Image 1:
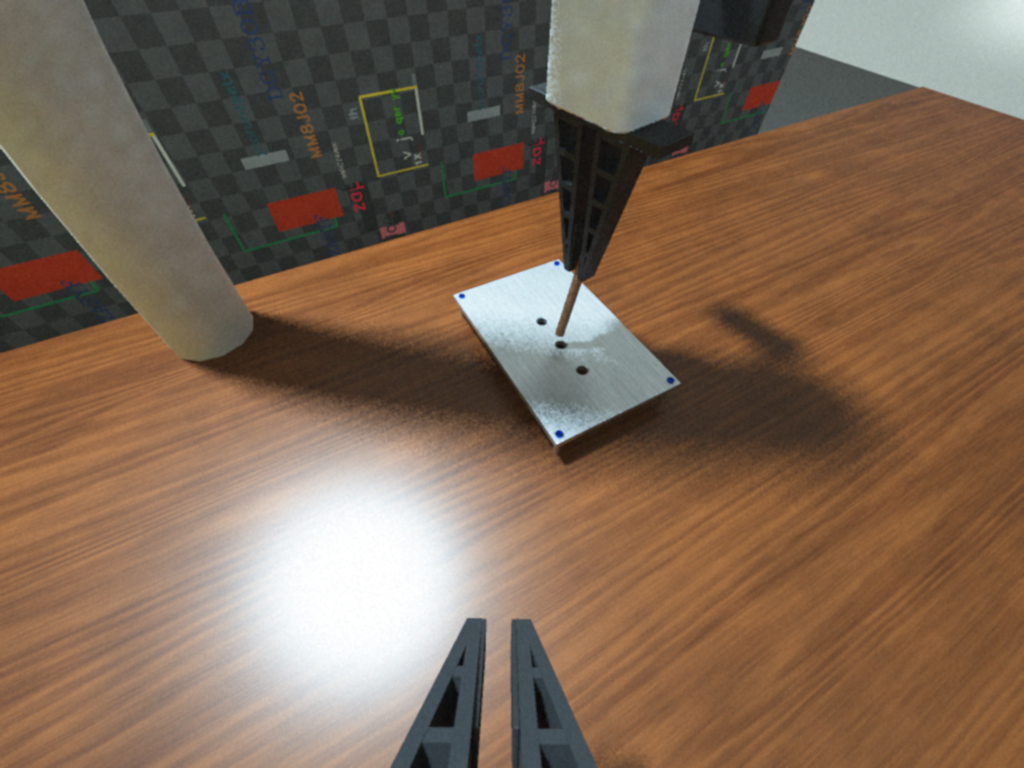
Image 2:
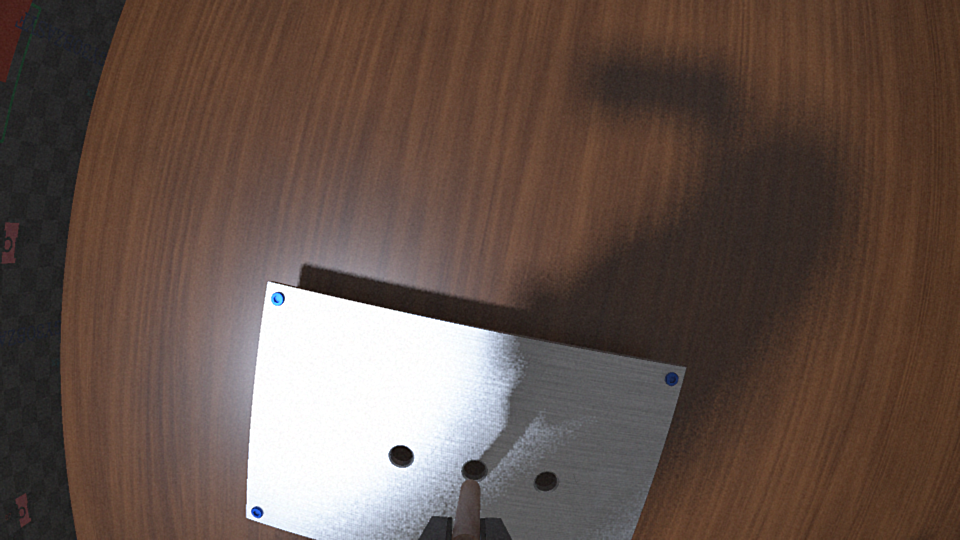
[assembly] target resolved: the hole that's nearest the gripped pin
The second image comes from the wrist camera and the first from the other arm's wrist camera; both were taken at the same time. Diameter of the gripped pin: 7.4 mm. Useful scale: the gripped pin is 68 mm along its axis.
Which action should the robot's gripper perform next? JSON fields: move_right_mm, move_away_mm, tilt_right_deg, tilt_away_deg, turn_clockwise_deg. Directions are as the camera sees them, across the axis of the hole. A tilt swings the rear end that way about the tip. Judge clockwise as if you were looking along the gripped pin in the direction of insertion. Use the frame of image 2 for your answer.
{"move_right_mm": 1.6, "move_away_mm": -2.1, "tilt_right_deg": 1, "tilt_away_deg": 15, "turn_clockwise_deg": 0}
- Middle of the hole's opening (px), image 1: (561, 344)
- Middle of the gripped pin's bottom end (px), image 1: (559, 334)
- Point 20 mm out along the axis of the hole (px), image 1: (563, 326)
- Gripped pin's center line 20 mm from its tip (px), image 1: (566, 312)
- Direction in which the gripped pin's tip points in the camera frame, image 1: [-0.20, 0.73, 0.65]
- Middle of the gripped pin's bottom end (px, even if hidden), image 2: (470, 488)
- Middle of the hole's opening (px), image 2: (474, 471)
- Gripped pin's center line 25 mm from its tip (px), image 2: (468, 505)
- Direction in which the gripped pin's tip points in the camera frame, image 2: [0.00, 0.21, 0.98]
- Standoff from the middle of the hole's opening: 11.1 mm
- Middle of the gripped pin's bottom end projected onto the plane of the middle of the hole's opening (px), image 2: (470, 475)
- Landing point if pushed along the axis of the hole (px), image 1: (557, 344)
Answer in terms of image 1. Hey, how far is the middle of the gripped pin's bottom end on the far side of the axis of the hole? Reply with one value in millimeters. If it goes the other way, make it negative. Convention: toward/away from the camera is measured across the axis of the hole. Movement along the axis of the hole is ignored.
-0.6
